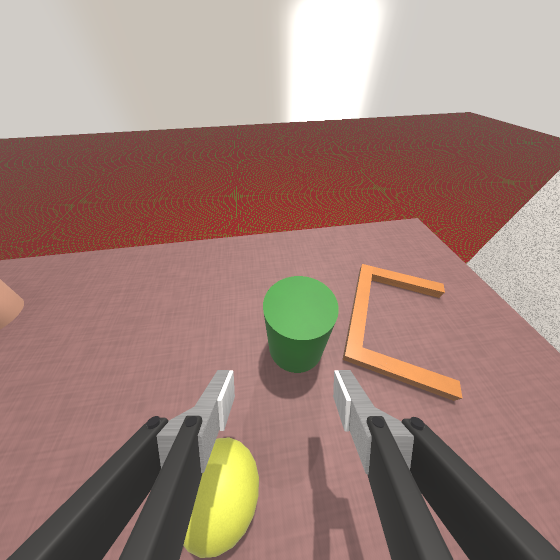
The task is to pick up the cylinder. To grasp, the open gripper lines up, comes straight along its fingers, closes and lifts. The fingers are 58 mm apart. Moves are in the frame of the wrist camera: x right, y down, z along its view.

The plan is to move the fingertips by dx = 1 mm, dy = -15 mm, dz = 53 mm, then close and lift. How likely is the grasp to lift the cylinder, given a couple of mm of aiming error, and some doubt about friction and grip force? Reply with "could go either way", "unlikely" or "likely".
unlikely

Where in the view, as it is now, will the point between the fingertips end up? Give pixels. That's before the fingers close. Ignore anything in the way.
(284, 333)

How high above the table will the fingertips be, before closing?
54 mm
